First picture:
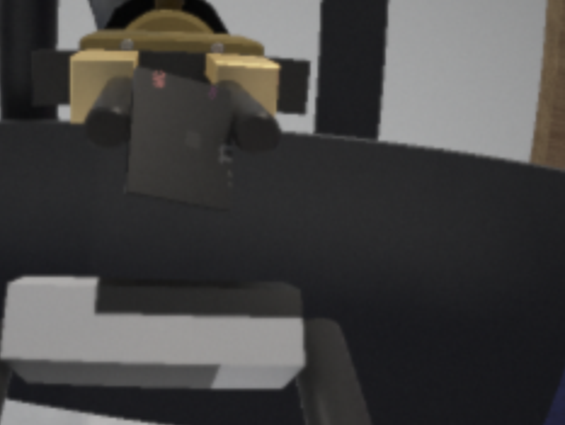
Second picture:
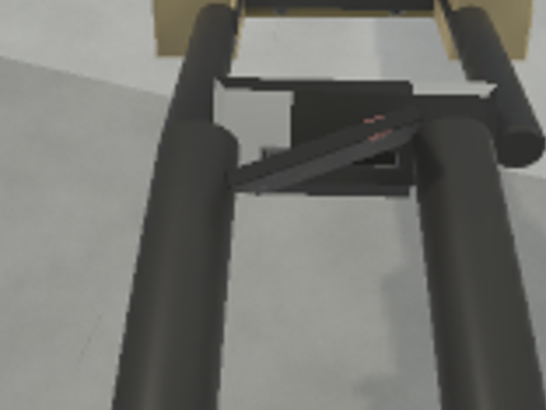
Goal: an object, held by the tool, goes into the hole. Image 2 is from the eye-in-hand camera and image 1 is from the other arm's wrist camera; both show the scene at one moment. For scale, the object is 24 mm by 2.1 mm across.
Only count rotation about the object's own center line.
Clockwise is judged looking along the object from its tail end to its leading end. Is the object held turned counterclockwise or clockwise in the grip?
Counterclockwise
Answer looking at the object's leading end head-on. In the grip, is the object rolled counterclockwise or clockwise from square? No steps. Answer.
Clockwise
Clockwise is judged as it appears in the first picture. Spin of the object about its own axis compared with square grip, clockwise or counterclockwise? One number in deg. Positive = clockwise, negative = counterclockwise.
19
